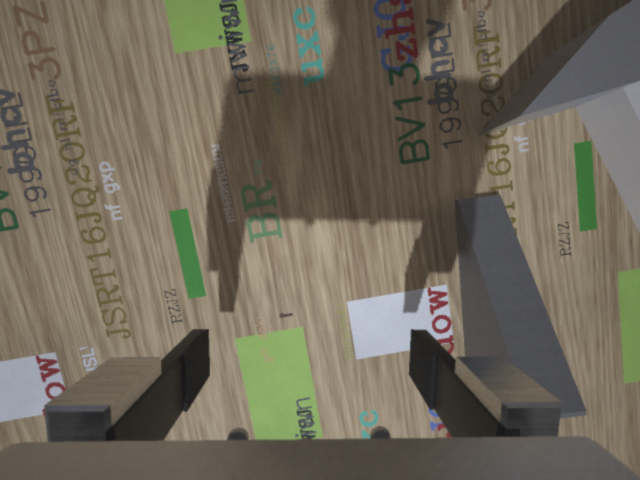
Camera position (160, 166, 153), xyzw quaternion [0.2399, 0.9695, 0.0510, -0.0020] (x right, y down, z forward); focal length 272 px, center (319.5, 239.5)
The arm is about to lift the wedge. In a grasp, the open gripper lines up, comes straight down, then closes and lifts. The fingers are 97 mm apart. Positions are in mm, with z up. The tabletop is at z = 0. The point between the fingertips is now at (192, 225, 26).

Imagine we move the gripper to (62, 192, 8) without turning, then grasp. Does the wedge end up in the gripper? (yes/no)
no
